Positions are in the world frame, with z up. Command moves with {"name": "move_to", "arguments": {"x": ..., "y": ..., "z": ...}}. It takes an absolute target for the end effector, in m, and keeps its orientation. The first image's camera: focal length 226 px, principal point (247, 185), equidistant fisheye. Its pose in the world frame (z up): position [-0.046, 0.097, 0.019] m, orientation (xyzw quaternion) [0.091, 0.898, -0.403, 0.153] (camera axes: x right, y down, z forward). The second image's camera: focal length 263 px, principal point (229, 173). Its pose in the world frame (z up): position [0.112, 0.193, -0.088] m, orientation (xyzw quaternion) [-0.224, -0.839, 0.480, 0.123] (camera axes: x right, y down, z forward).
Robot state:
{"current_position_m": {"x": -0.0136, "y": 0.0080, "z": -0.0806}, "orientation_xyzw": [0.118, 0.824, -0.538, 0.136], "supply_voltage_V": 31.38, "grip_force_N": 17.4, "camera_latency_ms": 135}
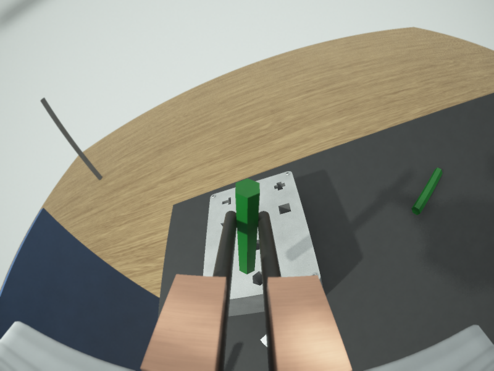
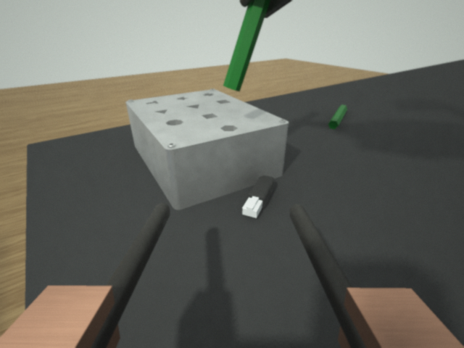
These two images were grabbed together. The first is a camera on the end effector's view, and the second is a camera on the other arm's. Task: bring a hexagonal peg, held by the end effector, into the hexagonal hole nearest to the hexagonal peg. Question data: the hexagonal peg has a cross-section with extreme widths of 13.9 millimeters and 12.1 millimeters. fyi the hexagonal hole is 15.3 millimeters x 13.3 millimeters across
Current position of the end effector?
{"x": -0.0136, "y": 0.0080, "z": -0.0806}
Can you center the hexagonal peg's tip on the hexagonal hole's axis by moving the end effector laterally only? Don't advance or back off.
{"name": "move_to", "arguments": {"x": -0.0135, "y": 0.0039, "z": -0.0806}}
